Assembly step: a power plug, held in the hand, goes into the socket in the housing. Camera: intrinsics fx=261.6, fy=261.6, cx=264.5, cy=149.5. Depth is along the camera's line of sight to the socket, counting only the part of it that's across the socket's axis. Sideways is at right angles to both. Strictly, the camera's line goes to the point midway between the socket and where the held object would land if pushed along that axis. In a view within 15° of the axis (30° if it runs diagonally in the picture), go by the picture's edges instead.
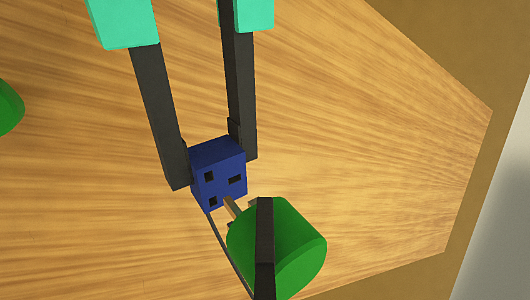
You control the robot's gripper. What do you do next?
It's lined up and straight, so slide it straight in.
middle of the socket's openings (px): [224, 183]
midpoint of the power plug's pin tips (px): [242, 206]
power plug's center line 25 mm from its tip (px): [265, 236]
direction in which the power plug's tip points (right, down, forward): [-0.56, -0.49, 0.67]
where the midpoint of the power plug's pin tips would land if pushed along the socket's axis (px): [224, 183]
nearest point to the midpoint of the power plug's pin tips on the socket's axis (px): [242, 206]
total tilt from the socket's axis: 0°
